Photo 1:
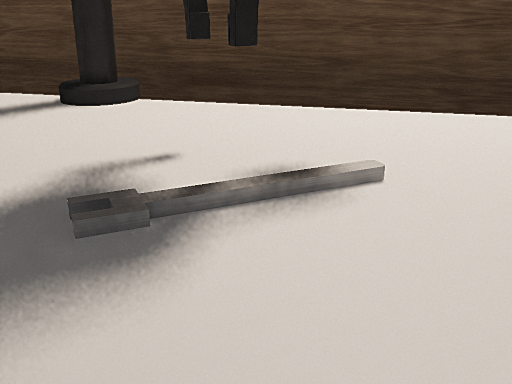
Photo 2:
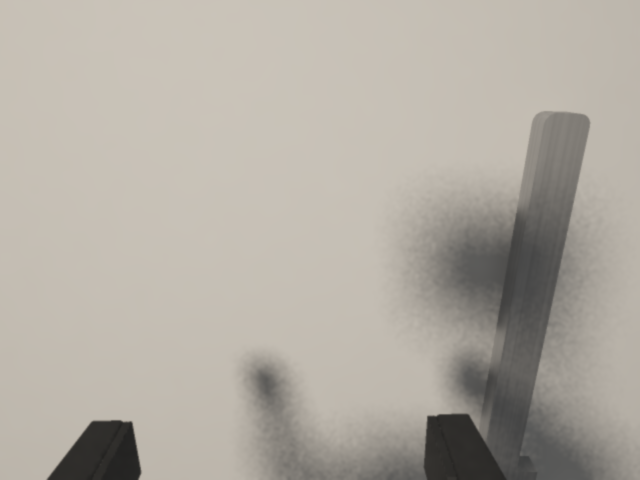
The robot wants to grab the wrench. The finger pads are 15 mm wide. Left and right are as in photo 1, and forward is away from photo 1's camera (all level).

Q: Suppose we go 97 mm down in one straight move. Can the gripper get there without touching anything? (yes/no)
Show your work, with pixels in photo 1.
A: Path of the gripper's tip: [218, 41] to [223, 178]
Height above the table: 79 mm to -18 mm
After 79 mm, a finger hits the table at [252, 165].
Answer: no
